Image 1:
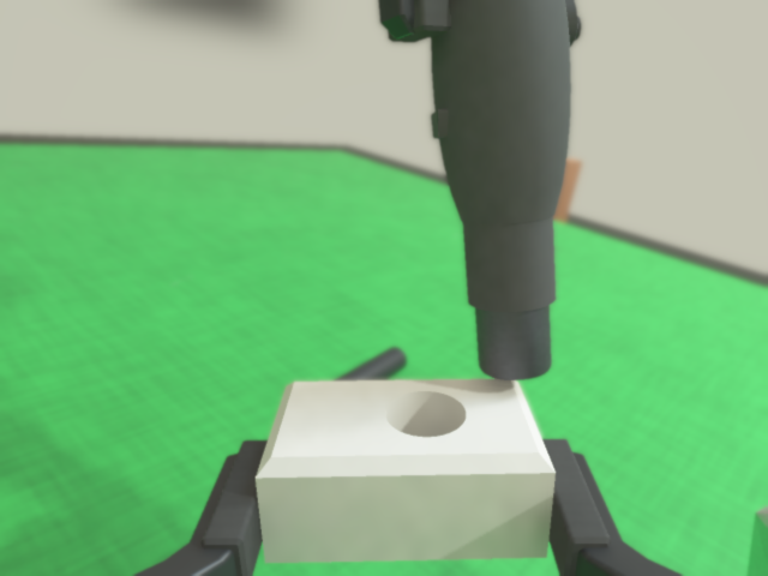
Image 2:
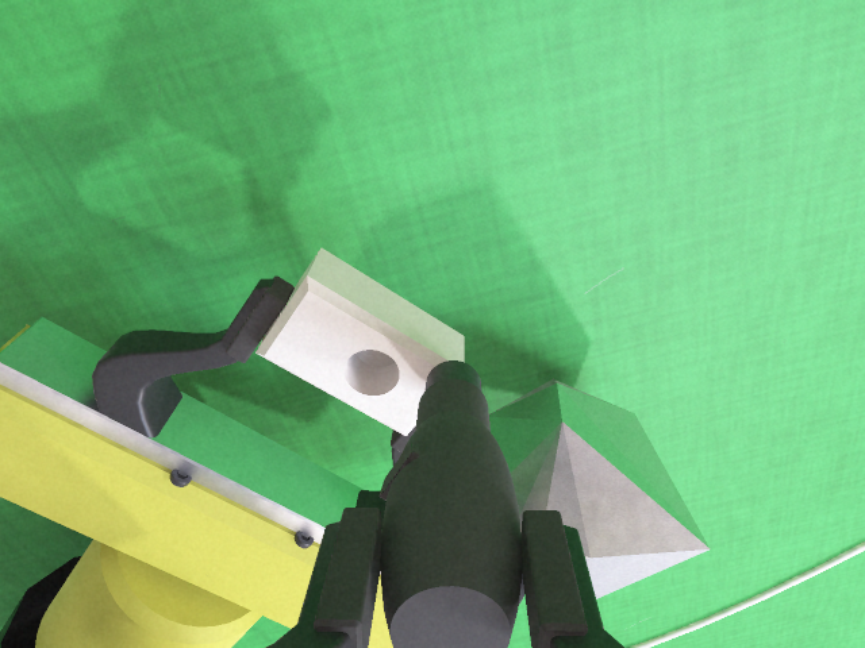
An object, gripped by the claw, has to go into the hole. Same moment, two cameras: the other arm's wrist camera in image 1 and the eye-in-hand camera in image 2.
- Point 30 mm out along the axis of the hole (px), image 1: (427, 213)
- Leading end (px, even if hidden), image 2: (453, 384)
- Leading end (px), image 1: (514, 366)
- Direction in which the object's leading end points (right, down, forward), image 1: [0.09, 0.97, 0.20]
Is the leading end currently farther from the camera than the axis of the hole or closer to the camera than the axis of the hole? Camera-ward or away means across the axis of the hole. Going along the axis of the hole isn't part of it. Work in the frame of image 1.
Farther
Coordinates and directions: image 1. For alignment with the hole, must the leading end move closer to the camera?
Yes
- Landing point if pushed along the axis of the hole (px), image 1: (514, 378)
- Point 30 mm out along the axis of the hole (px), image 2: (349, 471)
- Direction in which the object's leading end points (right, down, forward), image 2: [0.01, -0.34, 0.94]
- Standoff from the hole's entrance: 2.2 mm
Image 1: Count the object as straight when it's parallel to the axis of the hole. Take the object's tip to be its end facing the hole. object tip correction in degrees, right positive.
-6
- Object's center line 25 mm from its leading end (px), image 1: (506, 212)
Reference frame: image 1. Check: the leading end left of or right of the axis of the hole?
Right
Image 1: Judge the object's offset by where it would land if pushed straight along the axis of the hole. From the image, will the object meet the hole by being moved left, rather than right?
Yes
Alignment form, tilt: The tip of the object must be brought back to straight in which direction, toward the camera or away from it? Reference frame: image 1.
The tip must be brought back 7° away from the camera.
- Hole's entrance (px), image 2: (371, 373)
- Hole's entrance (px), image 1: (425, 412)
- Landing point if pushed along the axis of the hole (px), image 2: (453, 378)
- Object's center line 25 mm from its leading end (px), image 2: (452, 449)
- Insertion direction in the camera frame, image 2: [0.03, -0.48, 0.88]
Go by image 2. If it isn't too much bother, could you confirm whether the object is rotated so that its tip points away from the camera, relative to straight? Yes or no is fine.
Yes
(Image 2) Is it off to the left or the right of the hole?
right
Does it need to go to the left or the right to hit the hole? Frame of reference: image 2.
left
